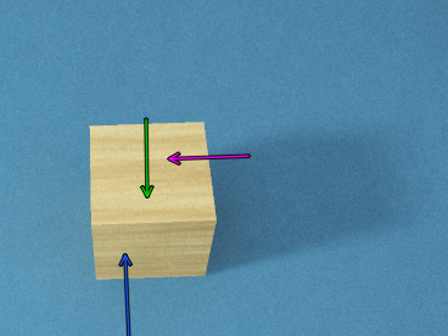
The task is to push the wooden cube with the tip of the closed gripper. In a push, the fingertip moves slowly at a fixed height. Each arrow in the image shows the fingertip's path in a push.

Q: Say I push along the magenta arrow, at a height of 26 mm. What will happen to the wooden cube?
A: It slides, and turns counterclockwise by about 30° (seen from above).
